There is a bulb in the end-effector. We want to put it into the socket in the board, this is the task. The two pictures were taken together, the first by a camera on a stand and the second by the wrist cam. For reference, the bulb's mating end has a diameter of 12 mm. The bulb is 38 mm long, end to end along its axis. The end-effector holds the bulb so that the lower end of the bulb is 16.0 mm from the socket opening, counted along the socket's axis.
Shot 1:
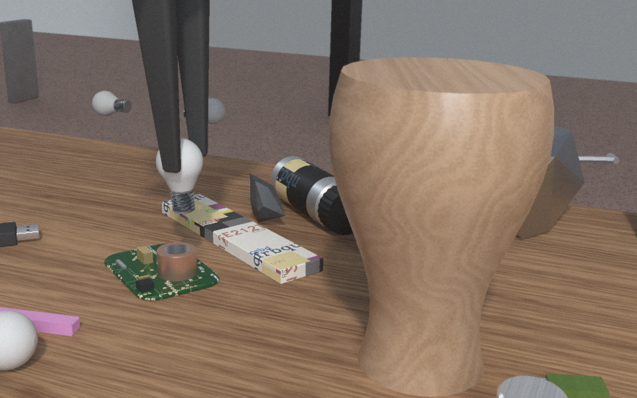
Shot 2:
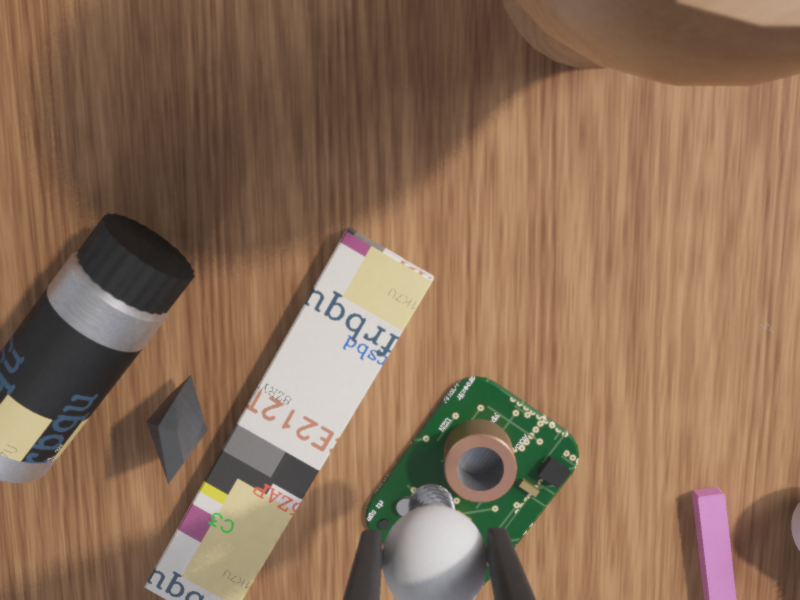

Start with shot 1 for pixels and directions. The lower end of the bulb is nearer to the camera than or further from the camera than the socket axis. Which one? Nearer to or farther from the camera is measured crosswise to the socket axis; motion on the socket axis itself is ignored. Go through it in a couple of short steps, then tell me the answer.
Shot 1: leading end at (183, 210), socket at (176, 249)
Shot 2: leading end at (431, 504), socket at (480, 469)
Let g be the gap along the axis, d the offset away from shot 1's camera, and s the offset to the right in shot 1
s ≈ 4.2 mm
In shot 1 it looks 19.9 mm out along the axis: 0.92 g + 0.39 d = 19.9
In shot 2 it looks -13.8 mm across the axis (right is positive): -0.92 d - 0.39 s = -13.8
Solving: g = 16.0 mm, d = 13.2 mm
=> further
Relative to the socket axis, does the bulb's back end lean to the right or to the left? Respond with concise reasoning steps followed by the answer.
Leading end at (183, 210)
20 mm back along its center line: (180, 173)
If it were straight, that would be at (182, 172)
The difference has a component of 1.9 px to the left
At about 2.02 px/mm, that's 1.9 / 2.02 = 0.9 mm
Its back end leans asin(0.9 / 20) = 3° that way, so its leading end points to the right
=> left
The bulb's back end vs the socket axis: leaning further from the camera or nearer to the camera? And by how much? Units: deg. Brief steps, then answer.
If it were straight, the bulb would be seen about 70° from end-on
It's seen about 69° from end-on
Its back end leans 70 - 69 = 1° nearer to the camera, so its leading end points further from the camera
=> nearer, 1 degree
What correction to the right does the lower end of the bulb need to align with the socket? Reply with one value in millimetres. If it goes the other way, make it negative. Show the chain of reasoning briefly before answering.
Leading end at (183, 210), socket at (176, 249)
Gap along the axis ≈ 16.0 mm
Pushed straight in, it lands at (184, 239)
Its miss has a component of 8.4 px to the right
Scale that way ≈ 1.99 px/mm
Offset = 8.4 / 1.99 = 4.2 mm
=> -4.2
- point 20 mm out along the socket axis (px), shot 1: (175, 211)
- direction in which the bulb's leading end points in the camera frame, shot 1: [0.02, 0.94, 0.35]
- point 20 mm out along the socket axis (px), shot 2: (485, 500)
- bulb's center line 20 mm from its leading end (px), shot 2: (433, 545)
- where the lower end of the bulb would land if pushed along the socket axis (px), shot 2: (431, 479)
